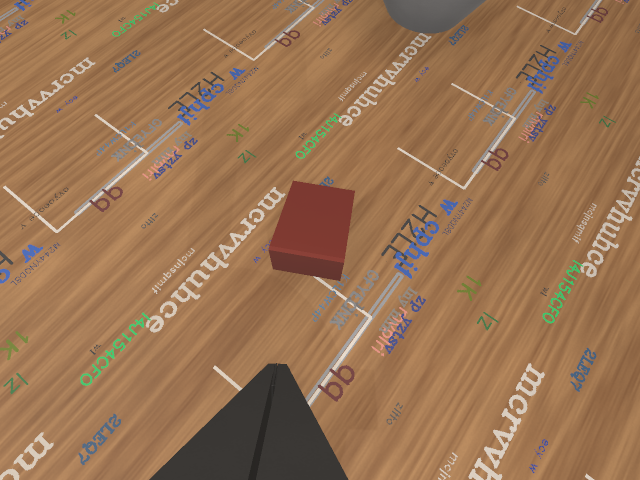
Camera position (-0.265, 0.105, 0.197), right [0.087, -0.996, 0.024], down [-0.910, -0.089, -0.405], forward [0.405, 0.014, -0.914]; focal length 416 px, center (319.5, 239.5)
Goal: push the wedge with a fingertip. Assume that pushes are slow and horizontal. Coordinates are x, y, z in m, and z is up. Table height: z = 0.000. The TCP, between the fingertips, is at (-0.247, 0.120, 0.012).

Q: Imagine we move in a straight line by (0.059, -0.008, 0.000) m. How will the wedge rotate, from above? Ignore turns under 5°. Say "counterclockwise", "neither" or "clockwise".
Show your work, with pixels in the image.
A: The push goes from (277, 373) to (309, 247).
In the image, it goes mostly up.
The center of mass is at (313, 234).
The push's line passes through the center of mass.
Pushing up, through the center of mass, slides it with almost no turn.
Answer: neither
